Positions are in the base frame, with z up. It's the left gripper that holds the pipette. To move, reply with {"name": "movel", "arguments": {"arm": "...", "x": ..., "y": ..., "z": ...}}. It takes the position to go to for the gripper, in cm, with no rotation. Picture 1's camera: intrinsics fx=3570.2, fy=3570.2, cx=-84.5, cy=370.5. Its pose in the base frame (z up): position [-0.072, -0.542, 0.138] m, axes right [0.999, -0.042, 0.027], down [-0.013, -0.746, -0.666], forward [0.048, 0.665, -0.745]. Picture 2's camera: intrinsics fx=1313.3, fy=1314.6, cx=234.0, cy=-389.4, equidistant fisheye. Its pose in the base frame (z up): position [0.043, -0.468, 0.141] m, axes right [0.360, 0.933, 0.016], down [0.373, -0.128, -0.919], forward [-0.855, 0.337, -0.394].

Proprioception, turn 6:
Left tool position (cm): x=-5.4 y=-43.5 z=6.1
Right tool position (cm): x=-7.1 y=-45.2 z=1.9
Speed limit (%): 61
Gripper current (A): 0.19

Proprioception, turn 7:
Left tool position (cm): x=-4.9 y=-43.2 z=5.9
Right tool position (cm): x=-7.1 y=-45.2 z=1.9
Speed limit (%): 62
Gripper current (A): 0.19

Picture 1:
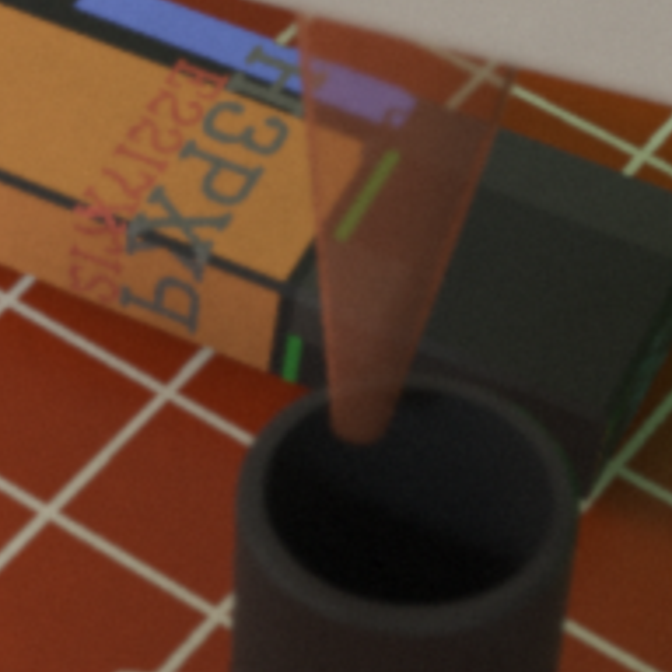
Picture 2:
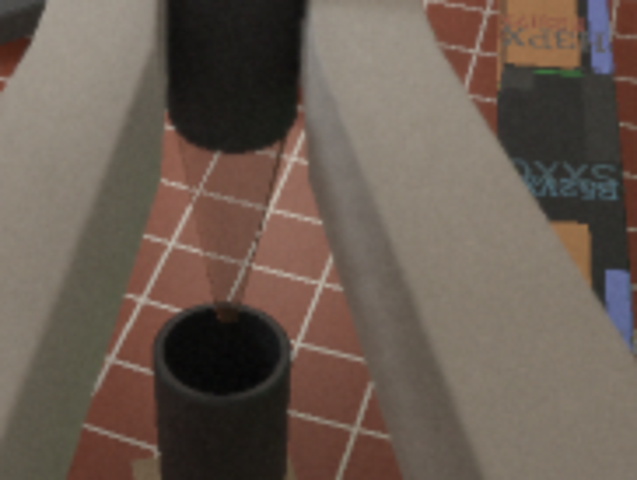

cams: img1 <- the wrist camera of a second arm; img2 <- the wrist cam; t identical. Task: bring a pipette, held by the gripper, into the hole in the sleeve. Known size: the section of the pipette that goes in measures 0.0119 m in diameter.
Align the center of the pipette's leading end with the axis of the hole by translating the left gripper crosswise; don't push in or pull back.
{"name": "movel", "arguments": {"arm": "left", "x": -4.7, "y": -43.4, "z": 5.9}}

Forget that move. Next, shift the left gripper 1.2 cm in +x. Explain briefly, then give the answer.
Now at x=-4.9 y=-43.2 z=5.9
Move by x=1.2 y=0.0 z=0.0
x: -4.9 + 1.2 = -3.7
y: -43.2 + 0.0 = -43.2
z: 5.9 + 0.0 = 5.9
Answer: {"name": "movel", "arguments": {"arm": "left", "x": -3.7, "y": -43.2, "z": 5.9}}
